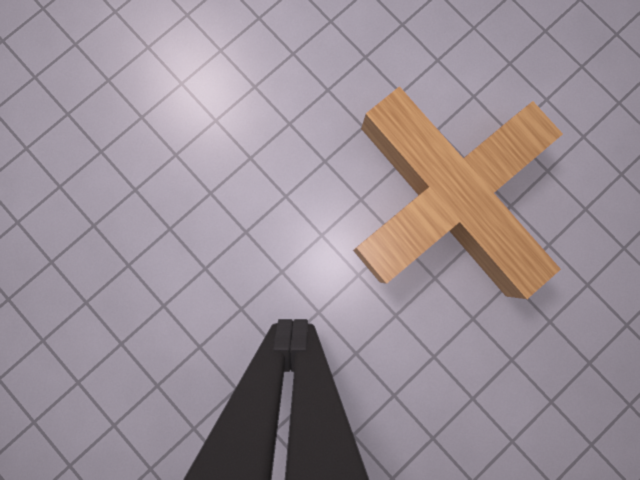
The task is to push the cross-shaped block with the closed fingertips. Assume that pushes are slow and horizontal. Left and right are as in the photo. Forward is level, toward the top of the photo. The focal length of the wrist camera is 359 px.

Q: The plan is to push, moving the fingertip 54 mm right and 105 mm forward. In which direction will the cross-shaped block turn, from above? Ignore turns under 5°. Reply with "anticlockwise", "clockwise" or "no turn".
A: clockwise
